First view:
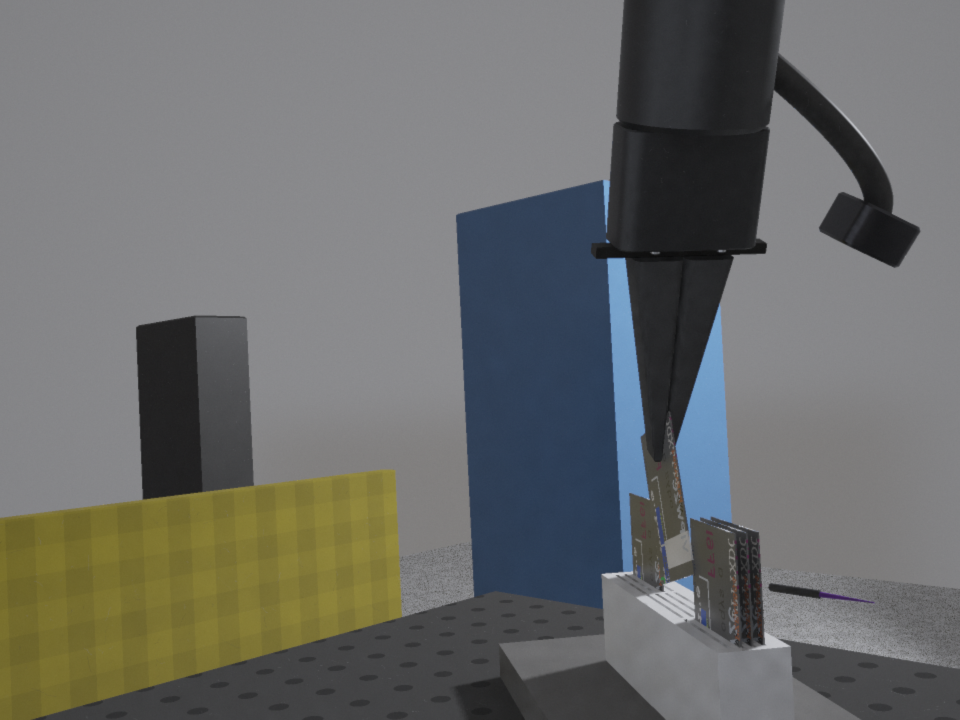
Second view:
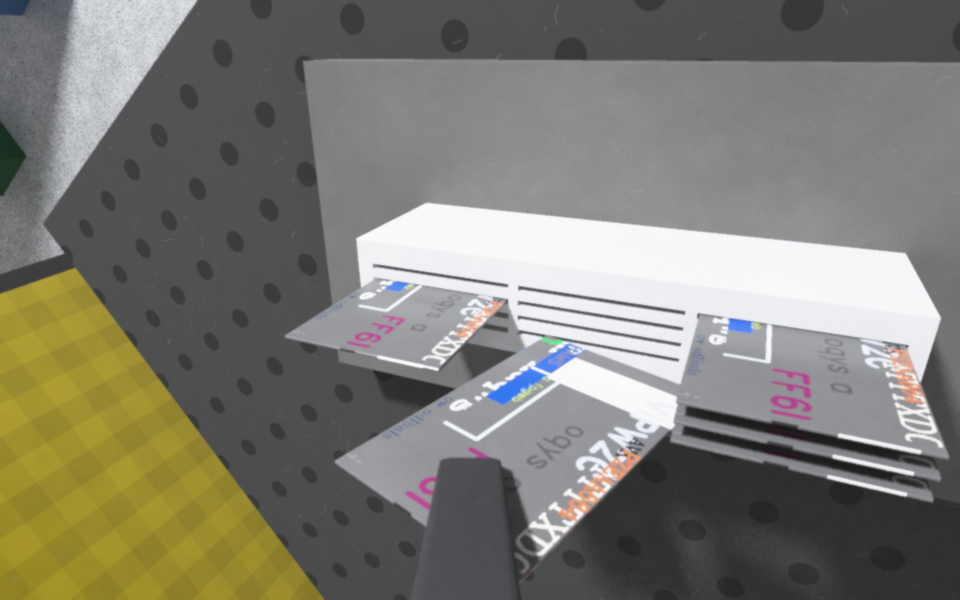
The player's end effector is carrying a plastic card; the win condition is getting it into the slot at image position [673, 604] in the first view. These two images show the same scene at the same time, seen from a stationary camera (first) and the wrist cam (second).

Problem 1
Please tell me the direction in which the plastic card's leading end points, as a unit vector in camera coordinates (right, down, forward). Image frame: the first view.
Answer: [0.08, 0.95, -0.32]
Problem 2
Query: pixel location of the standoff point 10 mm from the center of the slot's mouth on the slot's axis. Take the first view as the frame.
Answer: x=672, y=586
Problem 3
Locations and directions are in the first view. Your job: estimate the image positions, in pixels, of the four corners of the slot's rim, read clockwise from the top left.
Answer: x=654, y=594, x=658, y=593, x=694, y=616, x=690, y=616
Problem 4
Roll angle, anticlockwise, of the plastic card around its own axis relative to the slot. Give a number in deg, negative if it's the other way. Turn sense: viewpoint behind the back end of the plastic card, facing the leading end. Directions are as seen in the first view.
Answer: -0.9
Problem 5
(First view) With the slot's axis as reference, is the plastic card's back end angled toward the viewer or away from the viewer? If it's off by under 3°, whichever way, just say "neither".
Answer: Away
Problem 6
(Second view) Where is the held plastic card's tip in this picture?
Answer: x=619, y=362
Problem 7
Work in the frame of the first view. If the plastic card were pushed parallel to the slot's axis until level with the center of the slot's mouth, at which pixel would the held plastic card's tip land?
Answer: x=679, y=609
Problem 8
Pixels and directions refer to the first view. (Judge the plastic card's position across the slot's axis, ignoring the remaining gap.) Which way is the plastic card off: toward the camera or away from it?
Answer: Toward the camera, 11 mm.
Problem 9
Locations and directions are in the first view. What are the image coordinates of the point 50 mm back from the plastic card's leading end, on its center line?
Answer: x=664, y=487
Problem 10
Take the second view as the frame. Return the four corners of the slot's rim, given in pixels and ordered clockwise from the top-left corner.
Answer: x=518, y=315, x=680, y=342, x=679, y=348, x=518, y=320
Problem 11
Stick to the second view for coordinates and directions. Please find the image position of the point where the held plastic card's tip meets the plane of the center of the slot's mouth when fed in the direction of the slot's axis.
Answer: x=630, y=340
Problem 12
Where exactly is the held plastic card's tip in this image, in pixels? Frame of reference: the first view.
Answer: x=677, y=579
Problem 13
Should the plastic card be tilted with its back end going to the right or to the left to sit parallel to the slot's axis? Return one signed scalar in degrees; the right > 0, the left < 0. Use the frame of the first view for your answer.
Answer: 5.6
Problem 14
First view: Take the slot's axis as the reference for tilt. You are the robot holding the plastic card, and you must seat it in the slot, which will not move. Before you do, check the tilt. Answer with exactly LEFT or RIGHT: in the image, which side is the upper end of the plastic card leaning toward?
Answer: LEFT
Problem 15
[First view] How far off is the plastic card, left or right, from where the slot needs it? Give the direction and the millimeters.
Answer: 3 mm right
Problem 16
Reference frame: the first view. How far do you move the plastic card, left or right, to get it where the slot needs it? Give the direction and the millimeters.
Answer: 3 mm left
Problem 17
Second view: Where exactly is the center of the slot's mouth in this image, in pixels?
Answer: x=595, y=331
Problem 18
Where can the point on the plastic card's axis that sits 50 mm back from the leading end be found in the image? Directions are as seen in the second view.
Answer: x=519, y=438
